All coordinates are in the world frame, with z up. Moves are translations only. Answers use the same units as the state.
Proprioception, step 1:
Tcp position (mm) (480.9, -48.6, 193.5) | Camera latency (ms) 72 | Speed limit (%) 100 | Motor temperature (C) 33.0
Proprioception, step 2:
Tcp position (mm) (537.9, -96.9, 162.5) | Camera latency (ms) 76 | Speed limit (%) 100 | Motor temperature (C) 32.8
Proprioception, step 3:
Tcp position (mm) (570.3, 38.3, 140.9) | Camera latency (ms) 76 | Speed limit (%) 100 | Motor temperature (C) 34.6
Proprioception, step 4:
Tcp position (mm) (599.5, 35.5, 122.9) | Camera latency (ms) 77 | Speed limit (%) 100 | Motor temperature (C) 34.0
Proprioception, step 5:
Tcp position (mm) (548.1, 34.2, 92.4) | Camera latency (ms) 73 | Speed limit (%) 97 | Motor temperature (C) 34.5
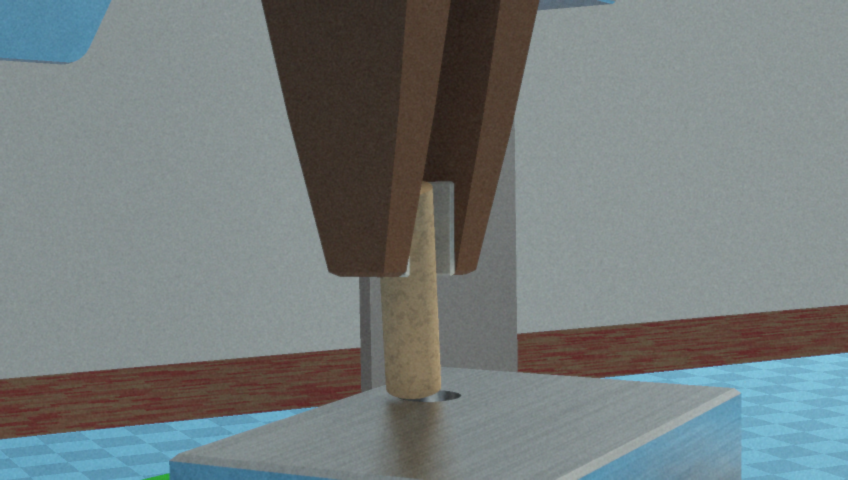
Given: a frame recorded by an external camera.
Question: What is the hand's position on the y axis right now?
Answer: 34.2

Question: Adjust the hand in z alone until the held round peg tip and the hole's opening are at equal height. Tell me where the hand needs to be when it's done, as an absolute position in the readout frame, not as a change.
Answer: (548.1, 34.2, 91.1)

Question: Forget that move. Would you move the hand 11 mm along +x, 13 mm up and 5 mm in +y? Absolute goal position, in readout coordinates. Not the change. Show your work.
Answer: Now at (548.1, 34.2, 92.4)
Move by (11.0, 5.0, 13.0)
x: 548.1 + 11.0 = 559.1
y: 34.2 + 5.0 = 39.2
z: 92.4 + 13.0 = 105.4
So: (559.1, 39.2, 105.4)

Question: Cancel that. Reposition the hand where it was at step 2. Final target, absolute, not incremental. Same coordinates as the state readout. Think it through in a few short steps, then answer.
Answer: Now at (548.1, 34.2, 92.4)
Move by (-10.2, -131.1, 70.1)
x: 548.1 - 10.2 = 537.9
y: 34.2 - 131.1 = -96.9
z: 92.4 + 70.1 = 162.5
So: (537.9, -96.9, 162.5)
